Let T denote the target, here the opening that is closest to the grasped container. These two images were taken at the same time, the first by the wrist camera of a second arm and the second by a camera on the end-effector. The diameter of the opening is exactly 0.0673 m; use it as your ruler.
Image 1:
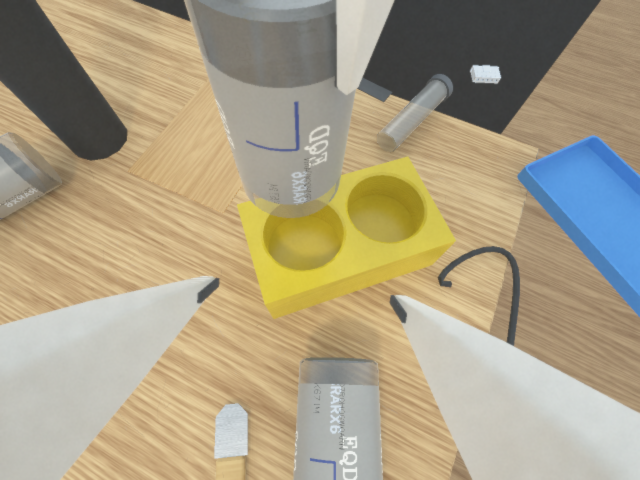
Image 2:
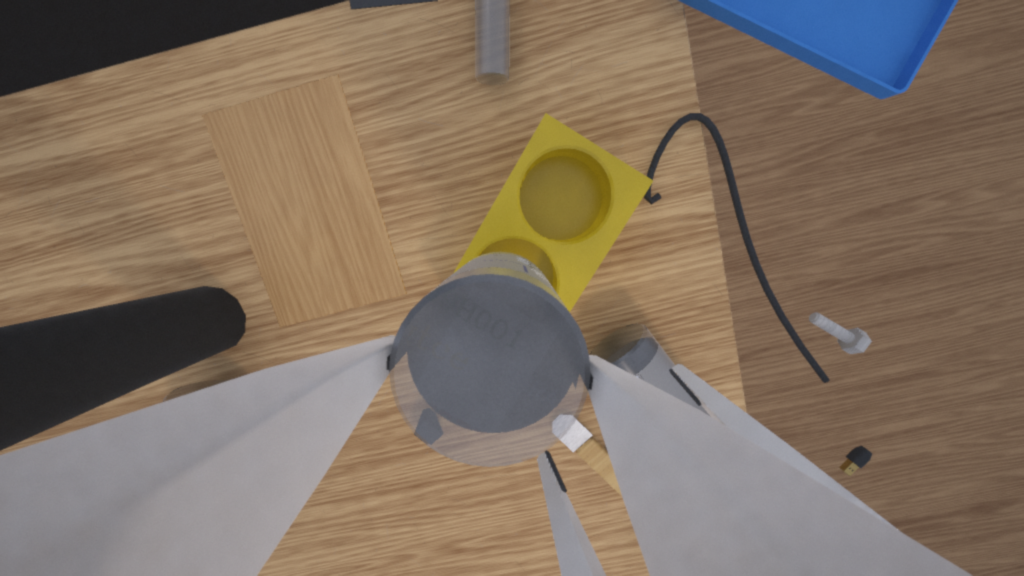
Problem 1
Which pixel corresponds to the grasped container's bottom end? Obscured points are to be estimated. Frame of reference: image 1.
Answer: (291, 176)
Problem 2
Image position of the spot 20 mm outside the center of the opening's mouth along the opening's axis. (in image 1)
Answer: (302, 219)
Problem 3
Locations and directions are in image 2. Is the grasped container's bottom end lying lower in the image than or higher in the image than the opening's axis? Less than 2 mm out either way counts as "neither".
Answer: neither
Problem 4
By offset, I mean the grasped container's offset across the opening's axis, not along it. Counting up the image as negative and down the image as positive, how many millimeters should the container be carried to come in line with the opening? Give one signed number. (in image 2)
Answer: -1.4 mm
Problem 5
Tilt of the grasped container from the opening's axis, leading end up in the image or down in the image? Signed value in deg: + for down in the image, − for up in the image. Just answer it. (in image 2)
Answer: 1
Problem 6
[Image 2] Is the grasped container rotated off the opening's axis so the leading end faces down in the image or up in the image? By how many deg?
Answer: 1° down
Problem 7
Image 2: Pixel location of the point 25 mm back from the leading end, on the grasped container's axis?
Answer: (498, 313)
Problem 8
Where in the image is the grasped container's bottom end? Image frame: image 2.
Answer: (500, 304)
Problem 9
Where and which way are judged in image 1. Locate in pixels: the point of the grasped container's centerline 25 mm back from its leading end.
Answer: (289, 150)
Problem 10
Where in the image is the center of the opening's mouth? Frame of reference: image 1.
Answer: (303, 231)
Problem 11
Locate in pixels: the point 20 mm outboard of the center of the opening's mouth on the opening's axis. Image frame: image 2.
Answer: (512, 287)
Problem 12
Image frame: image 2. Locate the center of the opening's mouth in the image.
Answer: (512, 283)
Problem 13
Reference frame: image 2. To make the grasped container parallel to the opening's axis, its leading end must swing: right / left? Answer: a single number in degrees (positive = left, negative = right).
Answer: -1
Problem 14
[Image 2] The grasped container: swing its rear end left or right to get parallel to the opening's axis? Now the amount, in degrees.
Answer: 1° left
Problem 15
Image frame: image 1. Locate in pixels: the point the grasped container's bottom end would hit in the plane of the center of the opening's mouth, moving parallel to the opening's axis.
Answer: (296, 227)
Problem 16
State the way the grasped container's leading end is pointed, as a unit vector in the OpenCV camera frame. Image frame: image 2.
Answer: [0.00, -0.15, 0.99]
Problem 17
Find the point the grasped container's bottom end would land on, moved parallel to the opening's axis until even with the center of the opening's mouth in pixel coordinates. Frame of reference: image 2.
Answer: (504, 285)
